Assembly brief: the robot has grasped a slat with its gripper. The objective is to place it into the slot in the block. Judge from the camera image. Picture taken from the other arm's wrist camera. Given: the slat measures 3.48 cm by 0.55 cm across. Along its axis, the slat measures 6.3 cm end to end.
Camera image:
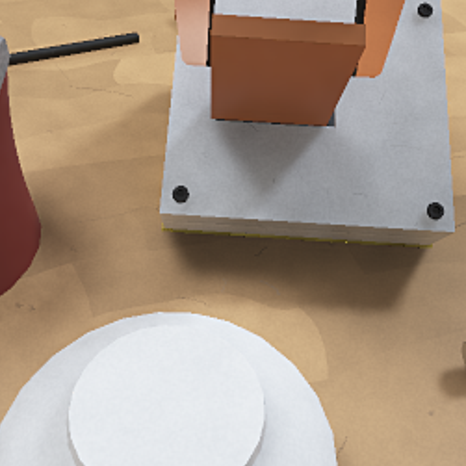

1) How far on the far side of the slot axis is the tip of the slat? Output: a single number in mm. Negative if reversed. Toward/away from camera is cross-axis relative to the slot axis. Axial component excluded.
-0.9
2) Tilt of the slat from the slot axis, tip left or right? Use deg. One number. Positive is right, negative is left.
0
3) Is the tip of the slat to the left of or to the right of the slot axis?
Left
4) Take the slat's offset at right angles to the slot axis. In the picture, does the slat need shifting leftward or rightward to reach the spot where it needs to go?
It needs shifting rightward.
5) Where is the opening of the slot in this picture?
(275, 112)
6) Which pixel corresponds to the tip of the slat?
(268, 113)
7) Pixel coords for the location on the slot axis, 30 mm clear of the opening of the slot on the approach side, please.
(285, 78)
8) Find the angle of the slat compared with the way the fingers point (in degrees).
51°
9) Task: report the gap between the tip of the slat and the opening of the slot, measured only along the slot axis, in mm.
0.2 mm
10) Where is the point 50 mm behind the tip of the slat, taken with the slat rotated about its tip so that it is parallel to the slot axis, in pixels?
(283, 51)
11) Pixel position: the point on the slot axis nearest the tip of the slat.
(275, 112)
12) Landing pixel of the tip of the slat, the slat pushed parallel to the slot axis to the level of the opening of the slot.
(268, 113)
